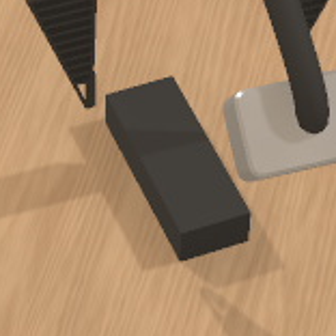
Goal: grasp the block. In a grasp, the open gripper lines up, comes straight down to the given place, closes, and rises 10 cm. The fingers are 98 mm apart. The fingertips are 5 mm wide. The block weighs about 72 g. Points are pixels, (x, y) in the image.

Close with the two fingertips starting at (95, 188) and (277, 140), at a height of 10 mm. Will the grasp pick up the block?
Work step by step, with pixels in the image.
Way in: clear.
The fingers overlap it by 11 mm from their tips.
Width at the pads: 36 mm
Once gripped, the pads press on it head-on.
Weight: about 72 g
Center of mass: (176, 166), 0 mm horizontally from the middle of where it's gripped
The pads can hold that.
Answer: Yes
